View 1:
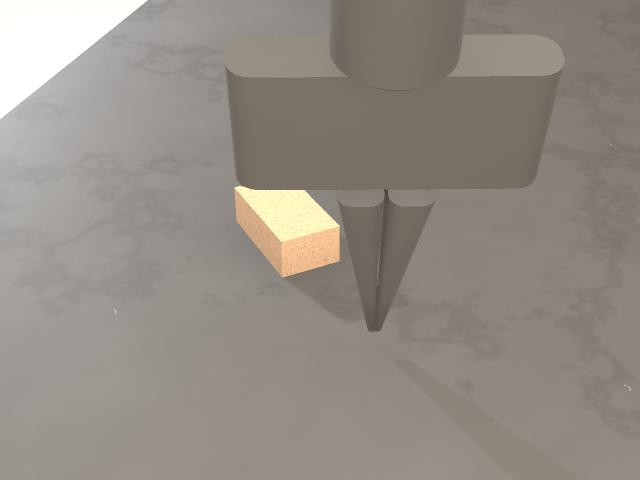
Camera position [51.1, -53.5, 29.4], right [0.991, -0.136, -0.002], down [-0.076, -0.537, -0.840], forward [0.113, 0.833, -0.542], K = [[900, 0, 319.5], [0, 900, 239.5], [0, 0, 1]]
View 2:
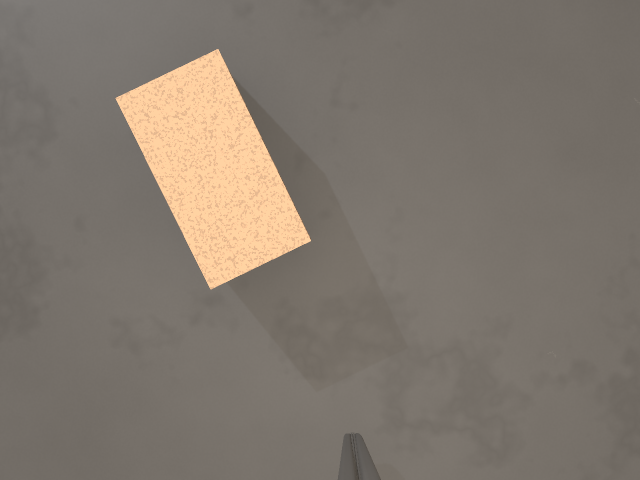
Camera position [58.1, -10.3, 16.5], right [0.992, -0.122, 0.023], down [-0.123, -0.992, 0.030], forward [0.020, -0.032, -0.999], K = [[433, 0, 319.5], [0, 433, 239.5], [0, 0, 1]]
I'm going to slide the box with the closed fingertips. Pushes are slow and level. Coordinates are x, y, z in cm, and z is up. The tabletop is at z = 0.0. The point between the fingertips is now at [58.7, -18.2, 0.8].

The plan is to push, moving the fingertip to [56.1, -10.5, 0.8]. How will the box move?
It slides along with almost no turn.
